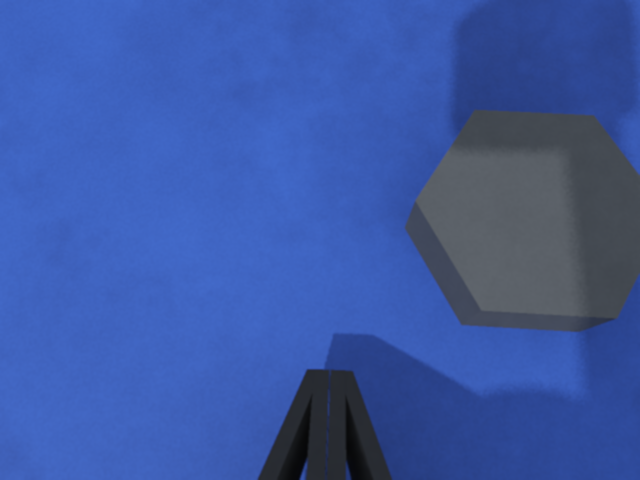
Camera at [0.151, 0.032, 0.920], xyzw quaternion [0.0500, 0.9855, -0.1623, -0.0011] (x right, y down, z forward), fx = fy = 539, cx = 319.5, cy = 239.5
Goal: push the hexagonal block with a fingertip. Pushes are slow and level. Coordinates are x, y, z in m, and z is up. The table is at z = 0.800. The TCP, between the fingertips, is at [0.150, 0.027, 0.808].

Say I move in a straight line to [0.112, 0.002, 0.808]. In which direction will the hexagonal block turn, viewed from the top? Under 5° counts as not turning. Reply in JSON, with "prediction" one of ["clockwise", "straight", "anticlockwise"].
{"prediction": "straight"}

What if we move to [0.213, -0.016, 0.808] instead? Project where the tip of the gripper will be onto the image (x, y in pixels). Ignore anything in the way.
[28, 222]

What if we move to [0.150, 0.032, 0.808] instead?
[331, 419]
